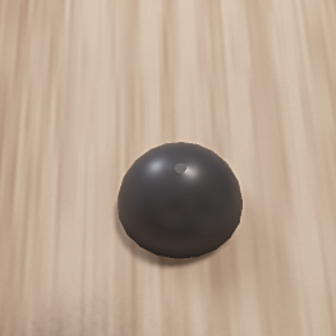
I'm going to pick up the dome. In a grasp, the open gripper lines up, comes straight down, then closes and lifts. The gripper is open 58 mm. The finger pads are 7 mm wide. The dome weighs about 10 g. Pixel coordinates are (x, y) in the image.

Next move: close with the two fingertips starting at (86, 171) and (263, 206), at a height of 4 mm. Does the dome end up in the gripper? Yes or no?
Yes
